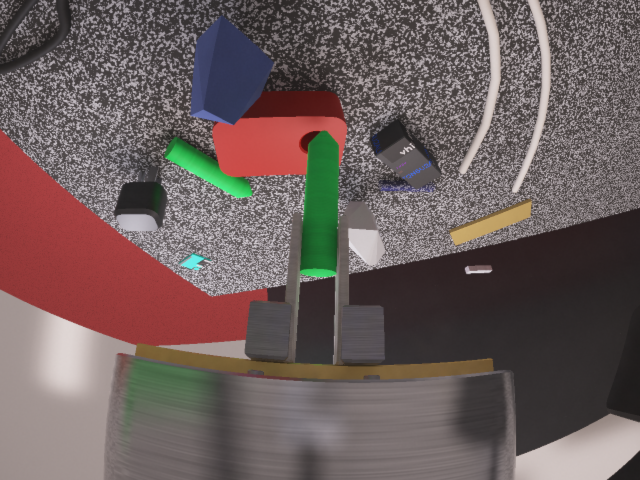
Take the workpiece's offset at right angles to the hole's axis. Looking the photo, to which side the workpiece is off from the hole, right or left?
Right

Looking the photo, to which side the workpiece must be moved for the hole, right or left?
Left

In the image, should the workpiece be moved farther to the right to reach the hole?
No

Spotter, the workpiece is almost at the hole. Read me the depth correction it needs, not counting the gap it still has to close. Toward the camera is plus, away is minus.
-14.3 mm

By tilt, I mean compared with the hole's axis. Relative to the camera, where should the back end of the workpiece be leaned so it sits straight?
Toward the camera

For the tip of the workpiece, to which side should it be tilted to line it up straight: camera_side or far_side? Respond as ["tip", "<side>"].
["tip", "far_side"]

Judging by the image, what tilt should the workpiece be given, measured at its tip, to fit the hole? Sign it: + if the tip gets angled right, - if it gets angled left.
-9.2°

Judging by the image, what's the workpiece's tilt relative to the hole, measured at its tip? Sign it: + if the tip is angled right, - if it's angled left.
9.2°
